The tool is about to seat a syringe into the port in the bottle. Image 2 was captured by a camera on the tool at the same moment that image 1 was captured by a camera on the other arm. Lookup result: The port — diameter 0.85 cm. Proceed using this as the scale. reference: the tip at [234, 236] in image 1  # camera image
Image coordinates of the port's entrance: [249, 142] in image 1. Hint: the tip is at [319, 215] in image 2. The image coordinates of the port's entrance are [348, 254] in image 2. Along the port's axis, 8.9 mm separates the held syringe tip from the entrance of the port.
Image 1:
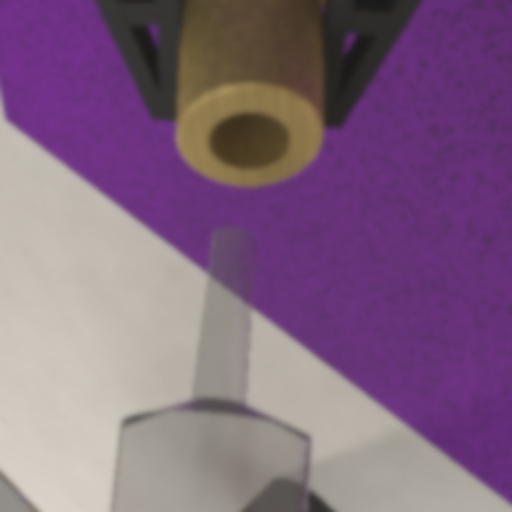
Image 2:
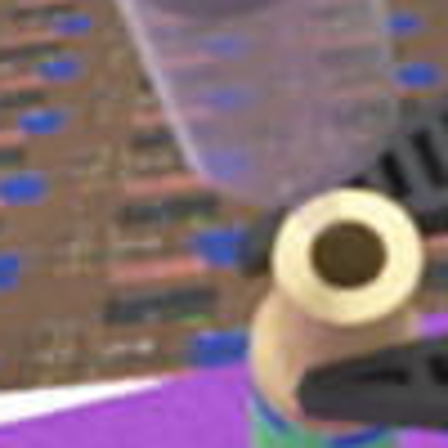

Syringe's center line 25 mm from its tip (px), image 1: [211, 475]
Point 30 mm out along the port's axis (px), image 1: [243, 416]
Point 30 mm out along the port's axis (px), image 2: [369, 97]
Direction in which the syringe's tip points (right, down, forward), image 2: [0.28, 0.29, 0.92]
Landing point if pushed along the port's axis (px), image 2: [315, 255]
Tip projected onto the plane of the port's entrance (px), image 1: [236, 162]
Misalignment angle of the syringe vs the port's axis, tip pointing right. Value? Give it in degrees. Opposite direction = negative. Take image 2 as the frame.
10
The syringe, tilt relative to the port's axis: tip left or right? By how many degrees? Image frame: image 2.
Right, 10 deg
